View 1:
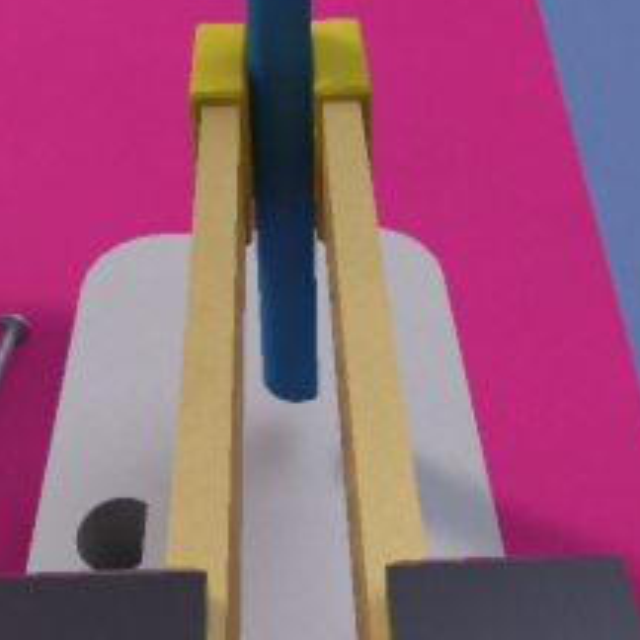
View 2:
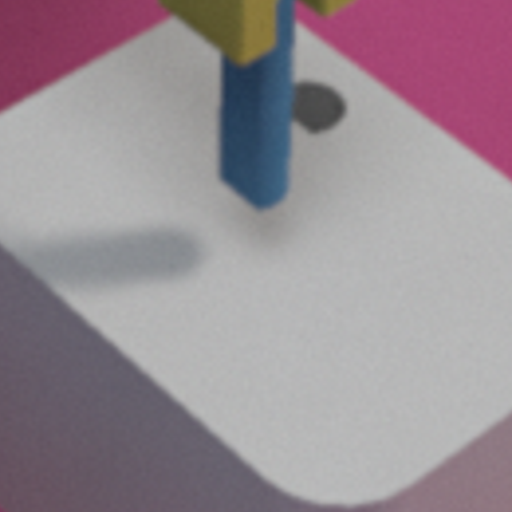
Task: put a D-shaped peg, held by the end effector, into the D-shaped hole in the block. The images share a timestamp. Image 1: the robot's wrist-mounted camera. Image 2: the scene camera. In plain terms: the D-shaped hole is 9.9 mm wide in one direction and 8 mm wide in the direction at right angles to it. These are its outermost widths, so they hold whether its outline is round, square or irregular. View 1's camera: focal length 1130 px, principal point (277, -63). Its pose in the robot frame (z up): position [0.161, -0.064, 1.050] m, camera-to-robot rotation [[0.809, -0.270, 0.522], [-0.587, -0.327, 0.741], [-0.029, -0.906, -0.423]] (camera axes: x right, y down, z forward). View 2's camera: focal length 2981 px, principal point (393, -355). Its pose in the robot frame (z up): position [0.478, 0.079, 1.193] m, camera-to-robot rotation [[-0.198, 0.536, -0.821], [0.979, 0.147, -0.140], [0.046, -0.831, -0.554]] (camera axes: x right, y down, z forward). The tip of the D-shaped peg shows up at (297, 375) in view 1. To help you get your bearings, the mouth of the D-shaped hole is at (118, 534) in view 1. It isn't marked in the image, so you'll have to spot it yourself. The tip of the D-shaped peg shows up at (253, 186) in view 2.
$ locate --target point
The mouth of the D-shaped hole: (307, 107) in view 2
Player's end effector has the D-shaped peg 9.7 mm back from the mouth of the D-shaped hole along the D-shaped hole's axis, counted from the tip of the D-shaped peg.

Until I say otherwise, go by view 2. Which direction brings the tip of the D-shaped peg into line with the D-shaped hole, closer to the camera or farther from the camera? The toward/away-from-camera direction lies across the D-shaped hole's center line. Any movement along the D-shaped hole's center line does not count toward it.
farther
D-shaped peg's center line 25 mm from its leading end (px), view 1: (292, 215)
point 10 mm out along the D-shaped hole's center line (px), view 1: (110, 474)
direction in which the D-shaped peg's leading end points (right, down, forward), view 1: [0.03, 0.91, 0.42]
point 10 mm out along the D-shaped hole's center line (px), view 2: (310, 48)
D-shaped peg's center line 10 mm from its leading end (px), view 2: (254, 124)
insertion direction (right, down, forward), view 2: [-0.05, 0.83, 0.55]
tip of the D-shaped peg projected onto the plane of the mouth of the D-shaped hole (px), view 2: (251, 244)
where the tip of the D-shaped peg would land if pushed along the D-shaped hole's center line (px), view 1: (299, 432)
